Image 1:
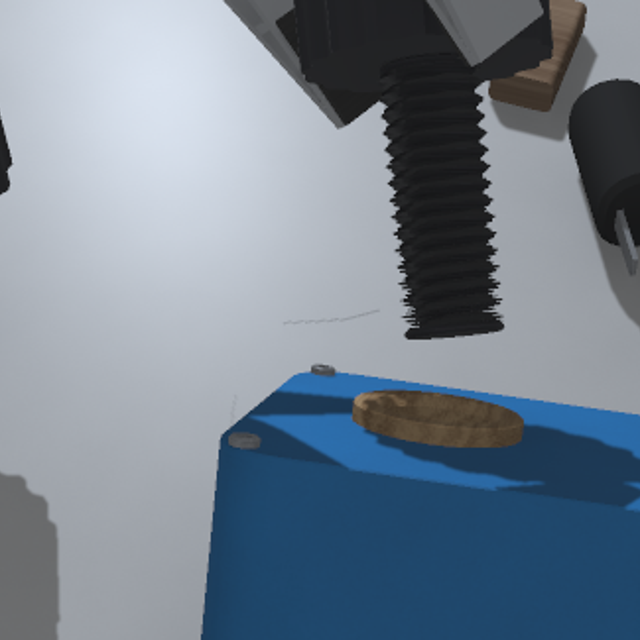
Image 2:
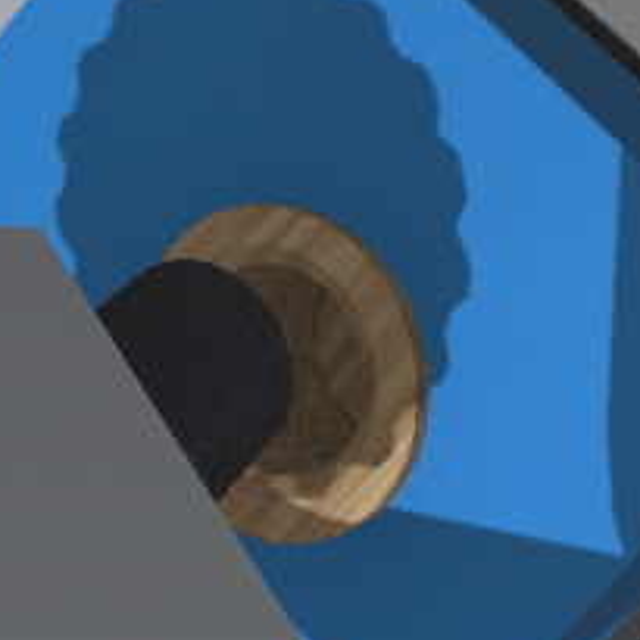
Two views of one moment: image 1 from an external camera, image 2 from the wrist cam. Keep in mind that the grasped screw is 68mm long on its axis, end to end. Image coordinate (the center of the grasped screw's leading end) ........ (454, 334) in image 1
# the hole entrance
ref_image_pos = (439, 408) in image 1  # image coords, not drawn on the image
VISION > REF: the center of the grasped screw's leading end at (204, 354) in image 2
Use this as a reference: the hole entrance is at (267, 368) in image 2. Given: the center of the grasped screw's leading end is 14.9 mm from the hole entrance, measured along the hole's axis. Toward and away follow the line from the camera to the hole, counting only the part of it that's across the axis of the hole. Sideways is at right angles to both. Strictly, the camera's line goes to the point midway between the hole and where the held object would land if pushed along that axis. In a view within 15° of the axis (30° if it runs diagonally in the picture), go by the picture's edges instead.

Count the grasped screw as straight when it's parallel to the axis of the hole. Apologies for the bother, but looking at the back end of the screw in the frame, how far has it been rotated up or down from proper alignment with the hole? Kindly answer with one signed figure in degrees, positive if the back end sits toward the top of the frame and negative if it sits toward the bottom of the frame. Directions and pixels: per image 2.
-17°
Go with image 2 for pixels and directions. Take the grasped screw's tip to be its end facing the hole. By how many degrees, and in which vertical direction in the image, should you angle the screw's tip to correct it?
17° down
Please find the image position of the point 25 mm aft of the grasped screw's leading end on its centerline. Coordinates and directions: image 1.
(441, 203)
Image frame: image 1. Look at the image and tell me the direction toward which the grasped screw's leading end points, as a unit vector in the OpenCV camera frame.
[0.10, 0.99, 0.04]
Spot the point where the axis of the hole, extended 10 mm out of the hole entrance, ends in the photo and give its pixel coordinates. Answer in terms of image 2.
(223, 375)
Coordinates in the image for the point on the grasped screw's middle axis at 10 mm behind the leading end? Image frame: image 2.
(162, 394)
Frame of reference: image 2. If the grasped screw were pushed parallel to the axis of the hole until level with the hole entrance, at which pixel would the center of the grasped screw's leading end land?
(270, 345)
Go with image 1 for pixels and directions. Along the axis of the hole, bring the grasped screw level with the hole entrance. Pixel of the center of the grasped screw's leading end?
(445, 410)
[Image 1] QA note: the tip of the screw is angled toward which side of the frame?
Right
